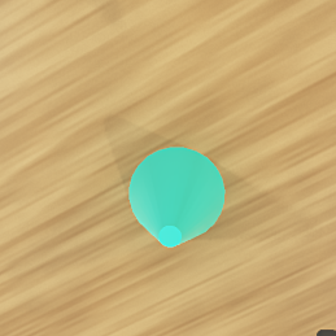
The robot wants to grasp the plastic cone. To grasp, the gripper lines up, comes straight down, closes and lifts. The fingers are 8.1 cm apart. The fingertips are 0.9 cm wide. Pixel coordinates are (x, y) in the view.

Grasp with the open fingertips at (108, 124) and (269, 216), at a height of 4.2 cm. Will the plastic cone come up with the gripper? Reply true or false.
false
